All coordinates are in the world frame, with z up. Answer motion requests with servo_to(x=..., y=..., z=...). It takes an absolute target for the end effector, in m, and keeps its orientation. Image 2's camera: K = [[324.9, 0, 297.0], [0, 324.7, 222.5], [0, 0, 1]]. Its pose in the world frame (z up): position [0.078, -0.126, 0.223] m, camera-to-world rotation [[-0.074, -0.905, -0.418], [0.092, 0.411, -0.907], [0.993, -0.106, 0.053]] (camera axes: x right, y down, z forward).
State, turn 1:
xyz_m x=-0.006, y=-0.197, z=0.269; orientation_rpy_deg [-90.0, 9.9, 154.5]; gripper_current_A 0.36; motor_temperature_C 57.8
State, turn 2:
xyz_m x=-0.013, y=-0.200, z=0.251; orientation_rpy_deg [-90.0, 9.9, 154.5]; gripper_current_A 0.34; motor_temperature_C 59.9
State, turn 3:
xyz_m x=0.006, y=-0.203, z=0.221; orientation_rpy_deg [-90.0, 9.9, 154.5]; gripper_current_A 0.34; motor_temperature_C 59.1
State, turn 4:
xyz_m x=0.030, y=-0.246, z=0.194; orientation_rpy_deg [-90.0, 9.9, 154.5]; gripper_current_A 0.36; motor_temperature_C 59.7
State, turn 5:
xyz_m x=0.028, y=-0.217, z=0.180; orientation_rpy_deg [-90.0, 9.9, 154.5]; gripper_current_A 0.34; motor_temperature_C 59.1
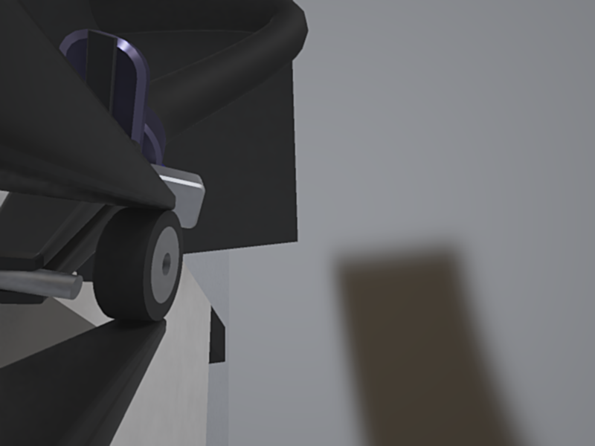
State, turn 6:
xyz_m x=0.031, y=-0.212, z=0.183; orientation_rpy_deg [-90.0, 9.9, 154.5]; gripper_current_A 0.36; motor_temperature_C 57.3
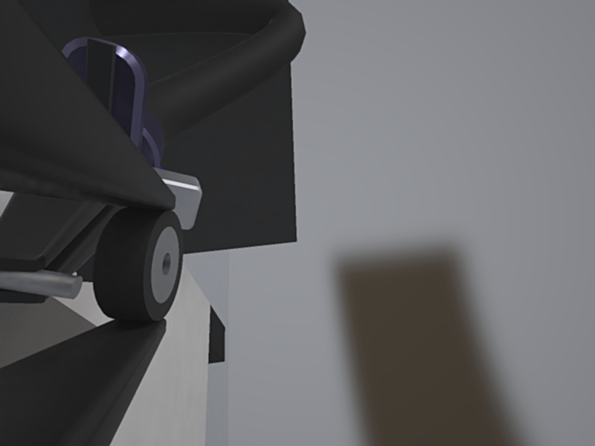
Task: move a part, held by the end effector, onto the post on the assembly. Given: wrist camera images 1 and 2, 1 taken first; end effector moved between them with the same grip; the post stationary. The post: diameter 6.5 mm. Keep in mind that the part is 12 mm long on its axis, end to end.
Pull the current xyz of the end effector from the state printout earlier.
x=0.031, y=-0.212, z=0.183
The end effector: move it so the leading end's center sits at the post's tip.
servo_to(x=0.026, y=-0.209, z=0.170)
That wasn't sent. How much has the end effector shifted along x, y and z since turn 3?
x=0.025, y=-0.009, z=-0.038
